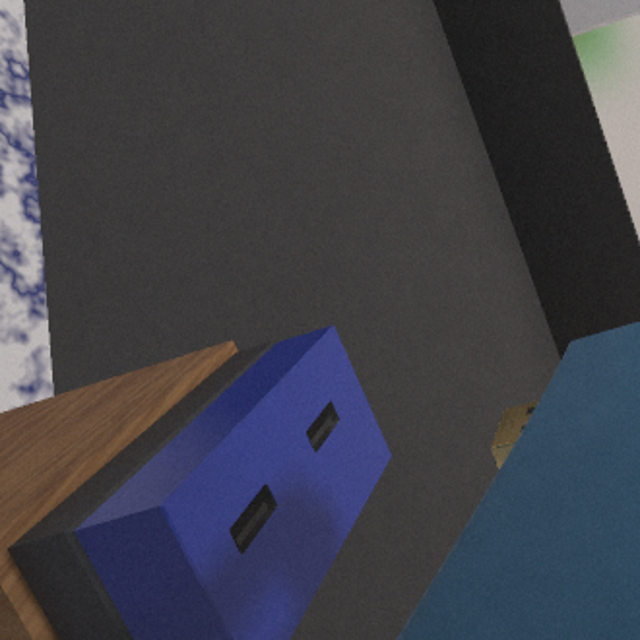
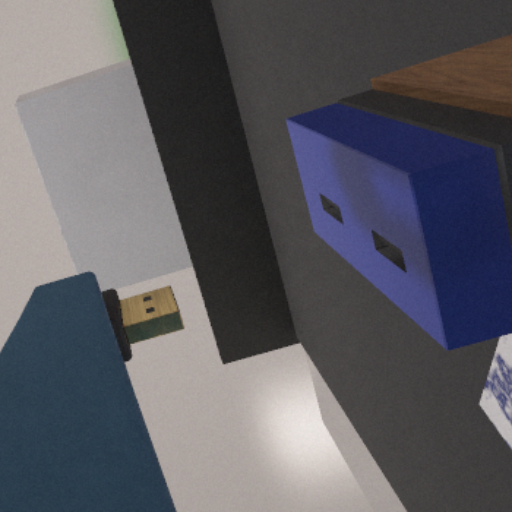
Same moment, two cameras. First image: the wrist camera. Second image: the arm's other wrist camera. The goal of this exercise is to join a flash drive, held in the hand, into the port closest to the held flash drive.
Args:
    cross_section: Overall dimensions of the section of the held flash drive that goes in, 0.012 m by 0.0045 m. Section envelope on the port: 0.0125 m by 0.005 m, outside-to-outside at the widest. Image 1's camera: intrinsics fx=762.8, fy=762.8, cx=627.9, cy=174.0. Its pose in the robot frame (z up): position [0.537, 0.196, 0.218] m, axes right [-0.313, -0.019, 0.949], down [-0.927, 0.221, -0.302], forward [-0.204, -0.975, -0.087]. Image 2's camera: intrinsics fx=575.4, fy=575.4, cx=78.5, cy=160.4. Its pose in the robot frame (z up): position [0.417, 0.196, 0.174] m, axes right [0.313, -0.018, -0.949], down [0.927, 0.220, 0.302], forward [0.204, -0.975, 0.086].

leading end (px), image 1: (501, 439)
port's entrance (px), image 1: (254, 517)
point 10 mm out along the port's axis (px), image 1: (308, 501)
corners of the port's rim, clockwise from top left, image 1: (266, 481), (277, 505), (241, 555), (228, 530)
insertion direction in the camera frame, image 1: [-0.95, 0.30, 0.09]
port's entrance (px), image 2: (388, 250)
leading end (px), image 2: (177, 306)
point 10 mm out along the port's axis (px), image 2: (339, 264)
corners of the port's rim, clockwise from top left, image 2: (370, 228), (401, 250), (407, 273), (375, 249)
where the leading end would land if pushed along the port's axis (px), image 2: (382, 246)
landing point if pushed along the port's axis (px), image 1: (260, 509)

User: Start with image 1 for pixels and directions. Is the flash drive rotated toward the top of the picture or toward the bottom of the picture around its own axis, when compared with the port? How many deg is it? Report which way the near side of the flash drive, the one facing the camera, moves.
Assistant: 0°

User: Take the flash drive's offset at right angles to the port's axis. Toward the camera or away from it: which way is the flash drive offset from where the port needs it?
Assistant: Away

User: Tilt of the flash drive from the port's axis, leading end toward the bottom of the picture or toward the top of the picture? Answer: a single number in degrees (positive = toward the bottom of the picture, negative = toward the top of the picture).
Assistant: -1
